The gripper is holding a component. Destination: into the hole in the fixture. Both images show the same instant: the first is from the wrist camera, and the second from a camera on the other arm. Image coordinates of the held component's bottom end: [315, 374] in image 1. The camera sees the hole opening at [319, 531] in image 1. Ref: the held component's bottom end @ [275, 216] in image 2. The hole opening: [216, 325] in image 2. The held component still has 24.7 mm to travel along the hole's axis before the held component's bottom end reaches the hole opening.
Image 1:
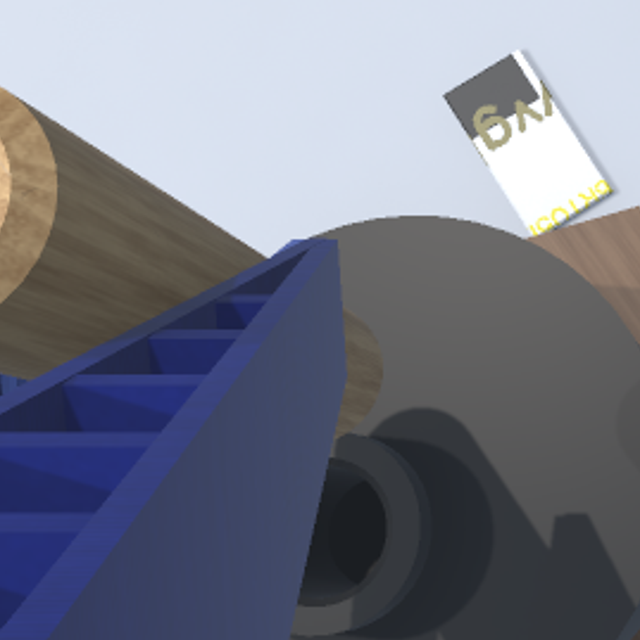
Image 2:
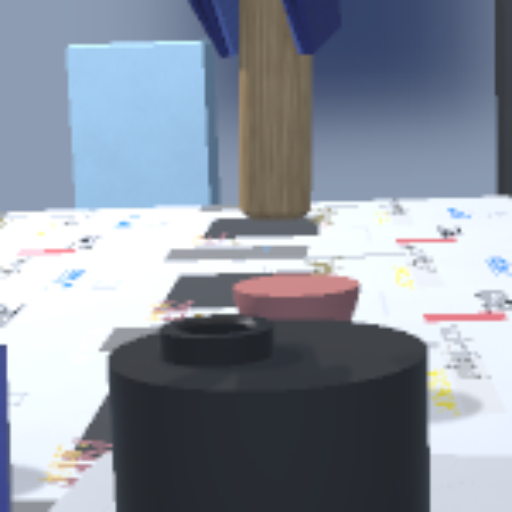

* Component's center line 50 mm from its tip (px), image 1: [175, 314]
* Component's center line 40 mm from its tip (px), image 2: [275, 55]
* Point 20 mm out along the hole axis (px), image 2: [212, 245]
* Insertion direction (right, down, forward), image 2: [0.04, 0.98, 0.18]
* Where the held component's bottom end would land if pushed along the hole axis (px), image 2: [278, 313]
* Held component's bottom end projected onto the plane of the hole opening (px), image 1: [367, 392]
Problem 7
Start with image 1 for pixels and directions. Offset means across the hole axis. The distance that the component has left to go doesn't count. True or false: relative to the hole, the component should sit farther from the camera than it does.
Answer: True
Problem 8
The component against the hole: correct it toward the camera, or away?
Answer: away
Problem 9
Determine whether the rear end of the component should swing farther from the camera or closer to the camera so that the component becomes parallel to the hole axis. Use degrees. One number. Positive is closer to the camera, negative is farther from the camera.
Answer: -2
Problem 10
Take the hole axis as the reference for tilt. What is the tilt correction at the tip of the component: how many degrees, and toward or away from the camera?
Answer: 2° toward the camera
